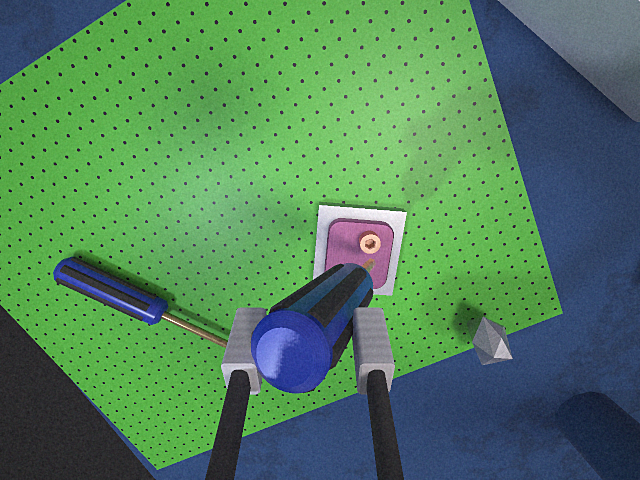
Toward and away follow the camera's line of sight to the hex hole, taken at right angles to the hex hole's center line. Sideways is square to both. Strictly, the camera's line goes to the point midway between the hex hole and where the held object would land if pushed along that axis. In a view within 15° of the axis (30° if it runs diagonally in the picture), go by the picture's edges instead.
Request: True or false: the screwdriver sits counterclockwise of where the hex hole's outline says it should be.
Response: True.

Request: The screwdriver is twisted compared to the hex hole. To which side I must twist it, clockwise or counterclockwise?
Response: Clockwise

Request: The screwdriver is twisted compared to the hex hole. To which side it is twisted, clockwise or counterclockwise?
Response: Counterclockwise

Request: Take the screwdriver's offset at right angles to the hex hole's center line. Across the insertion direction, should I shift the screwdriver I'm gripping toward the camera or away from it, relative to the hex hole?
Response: I should shift it toward the camera.

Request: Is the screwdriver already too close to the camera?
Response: No

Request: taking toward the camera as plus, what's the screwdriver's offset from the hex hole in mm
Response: -6.9 mm

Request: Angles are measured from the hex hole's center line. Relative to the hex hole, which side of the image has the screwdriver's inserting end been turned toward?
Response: Right

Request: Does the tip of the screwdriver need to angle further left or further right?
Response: Further left

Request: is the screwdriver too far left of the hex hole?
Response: yes

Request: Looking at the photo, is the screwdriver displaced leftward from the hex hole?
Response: Yes

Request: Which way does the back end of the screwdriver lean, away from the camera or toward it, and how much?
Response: Toward the camera, 20 degrees.

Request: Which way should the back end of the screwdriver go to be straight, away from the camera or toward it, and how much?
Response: Away from the camera, 20 degrees.
